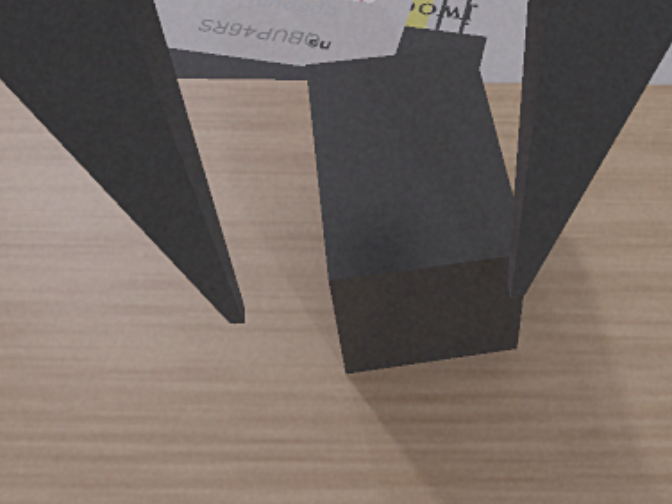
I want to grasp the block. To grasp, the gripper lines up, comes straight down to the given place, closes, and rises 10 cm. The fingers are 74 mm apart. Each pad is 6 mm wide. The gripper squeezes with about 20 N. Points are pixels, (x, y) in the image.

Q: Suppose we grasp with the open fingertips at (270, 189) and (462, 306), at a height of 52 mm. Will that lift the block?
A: No
